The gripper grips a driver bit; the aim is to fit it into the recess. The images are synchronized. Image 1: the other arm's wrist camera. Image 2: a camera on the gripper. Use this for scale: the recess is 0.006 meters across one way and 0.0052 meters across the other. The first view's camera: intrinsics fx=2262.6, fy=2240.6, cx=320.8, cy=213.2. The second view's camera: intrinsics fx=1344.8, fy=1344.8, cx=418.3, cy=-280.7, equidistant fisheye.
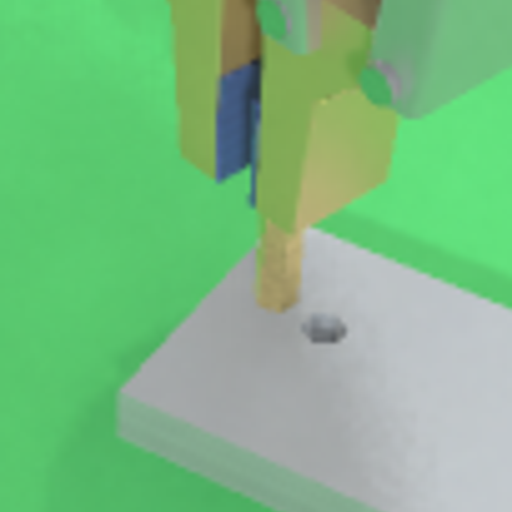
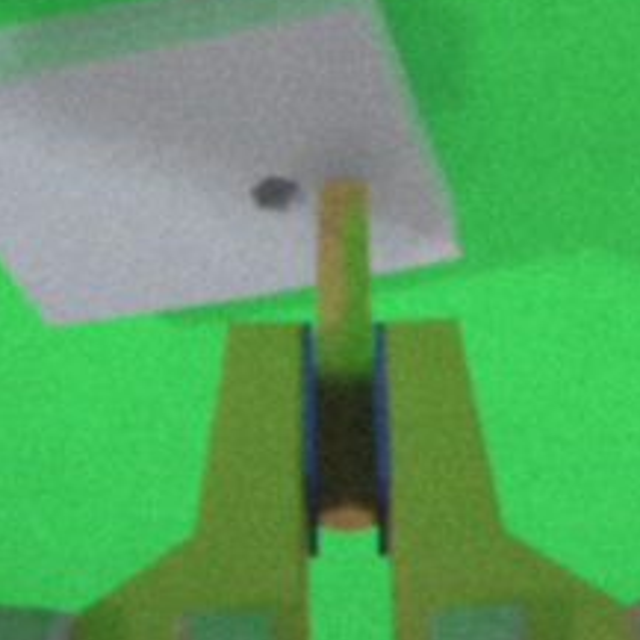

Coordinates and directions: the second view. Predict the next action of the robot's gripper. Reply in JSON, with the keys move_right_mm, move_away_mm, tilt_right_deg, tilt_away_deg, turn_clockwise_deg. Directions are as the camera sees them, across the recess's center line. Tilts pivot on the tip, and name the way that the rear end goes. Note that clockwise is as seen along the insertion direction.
{"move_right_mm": -6.4, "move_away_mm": 2.4, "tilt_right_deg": 0, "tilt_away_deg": -1, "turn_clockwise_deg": -16}
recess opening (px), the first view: (324, 328)
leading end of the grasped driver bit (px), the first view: (275, 299)
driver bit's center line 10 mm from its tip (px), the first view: (280, 238)
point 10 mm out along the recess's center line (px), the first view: (329, 268)
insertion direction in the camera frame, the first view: [-0.05, 0.75, 0.65]
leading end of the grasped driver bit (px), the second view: (342, 193)
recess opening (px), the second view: (278, 195)
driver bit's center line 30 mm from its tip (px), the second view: (345, 455)
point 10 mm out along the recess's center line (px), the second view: (276, 272)
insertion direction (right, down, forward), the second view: [-0.06, -0.48, 0.88]
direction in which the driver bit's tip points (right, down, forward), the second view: [-0.05, -0.50, 0.87]
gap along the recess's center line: 1.7 mm
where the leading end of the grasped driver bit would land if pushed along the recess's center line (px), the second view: (341, 180)
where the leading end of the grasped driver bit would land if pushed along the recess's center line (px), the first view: (275, 309)
